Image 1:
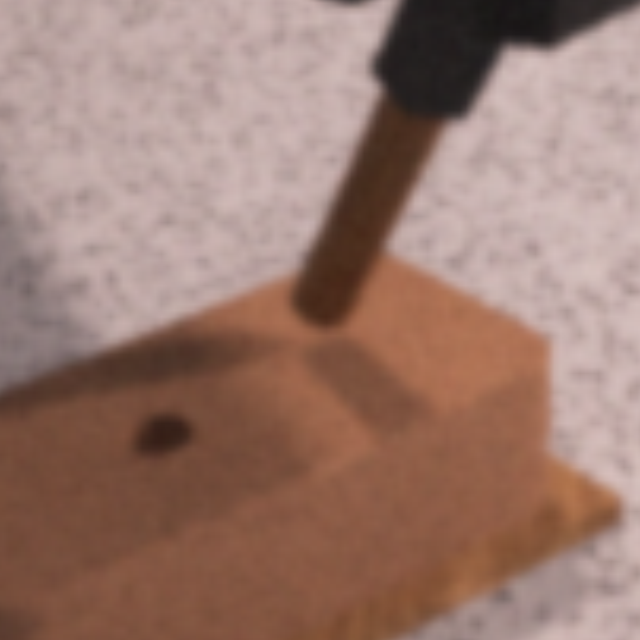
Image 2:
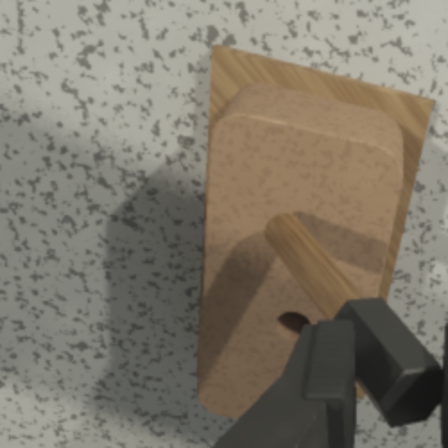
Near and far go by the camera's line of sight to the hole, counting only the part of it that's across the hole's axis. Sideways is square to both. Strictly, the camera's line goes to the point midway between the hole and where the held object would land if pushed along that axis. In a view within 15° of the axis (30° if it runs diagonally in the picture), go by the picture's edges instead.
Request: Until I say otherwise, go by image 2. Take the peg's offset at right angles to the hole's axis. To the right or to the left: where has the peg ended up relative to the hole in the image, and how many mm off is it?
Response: To the left, 9 mm
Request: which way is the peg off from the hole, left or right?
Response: left
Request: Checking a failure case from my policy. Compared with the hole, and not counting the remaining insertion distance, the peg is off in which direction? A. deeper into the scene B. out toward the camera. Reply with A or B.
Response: B
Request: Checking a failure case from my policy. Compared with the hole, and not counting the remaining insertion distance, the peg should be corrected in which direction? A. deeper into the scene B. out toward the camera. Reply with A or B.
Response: A
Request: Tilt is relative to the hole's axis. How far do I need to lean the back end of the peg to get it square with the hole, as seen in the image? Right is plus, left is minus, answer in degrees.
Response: -27°
